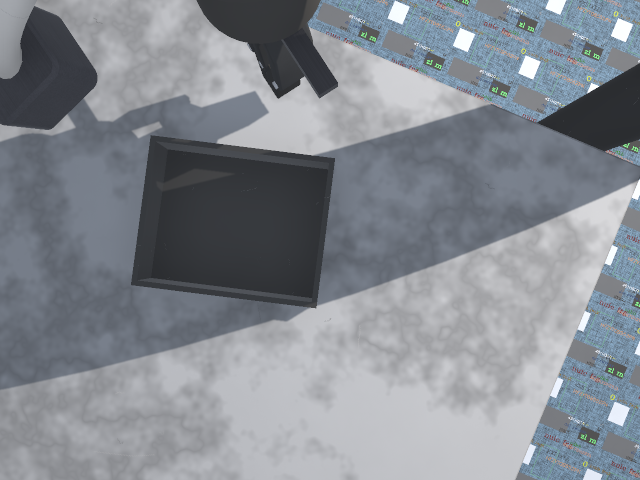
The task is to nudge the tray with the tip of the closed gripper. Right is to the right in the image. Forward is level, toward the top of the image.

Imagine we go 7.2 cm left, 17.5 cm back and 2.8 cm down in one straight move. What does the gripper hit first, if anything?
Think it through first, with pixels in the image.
Path of the gripper's tip: (281, 80) to (191, 316)
Height above the table: 3.4 cm to 0.5 cm
After 3.9 cm, a finger hits the tray at (258, 148).
Answer: The tray
